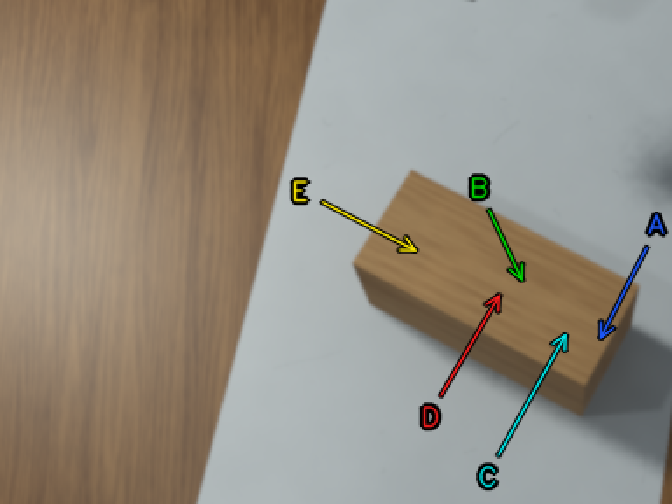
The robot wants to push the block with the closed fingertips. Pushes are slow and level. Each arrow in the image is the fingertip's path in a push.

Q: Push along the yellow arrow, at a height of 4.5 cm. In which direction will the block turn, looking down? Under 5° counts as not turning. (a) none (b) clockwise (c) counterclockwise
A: a
